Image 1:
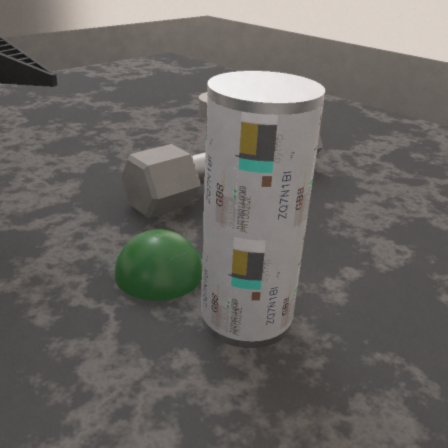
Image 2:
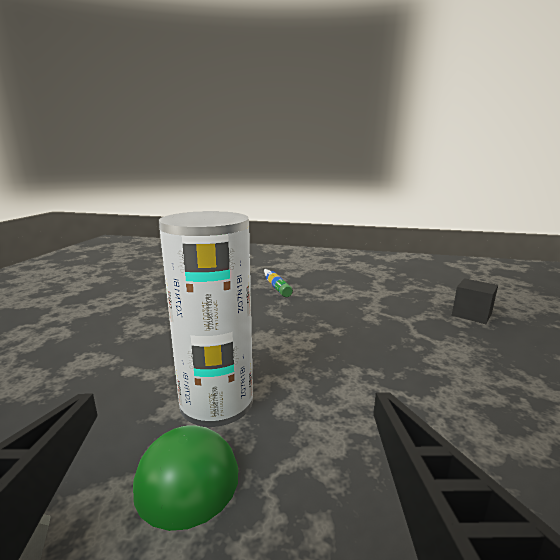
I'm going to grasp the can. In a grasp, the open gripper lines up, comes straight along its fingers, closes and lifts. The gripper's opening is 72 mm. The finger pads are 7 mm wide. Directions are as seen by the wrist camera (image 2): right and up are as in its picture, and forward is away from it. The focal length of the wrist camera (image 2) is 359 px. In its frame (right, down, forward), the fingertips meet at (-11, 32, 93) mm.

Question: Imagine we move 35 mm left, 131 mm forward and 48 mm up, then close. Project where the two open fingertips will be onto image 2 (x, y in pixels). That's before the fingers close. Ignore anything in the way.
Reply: (147, 254) and (263, 255)

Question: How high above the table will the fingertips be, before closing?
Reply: 111 mm

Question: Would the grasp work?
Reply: Yes
